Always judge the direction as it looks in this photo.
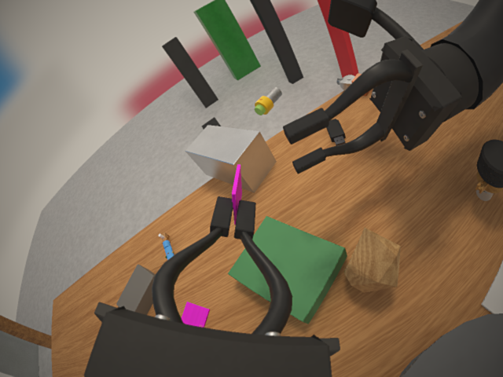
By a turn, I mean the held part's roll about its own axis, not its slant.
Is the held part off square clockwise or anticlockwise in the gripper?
anticlockwise
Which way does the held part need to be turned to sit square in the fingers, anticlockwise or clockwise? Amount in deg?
clockwise, 10°
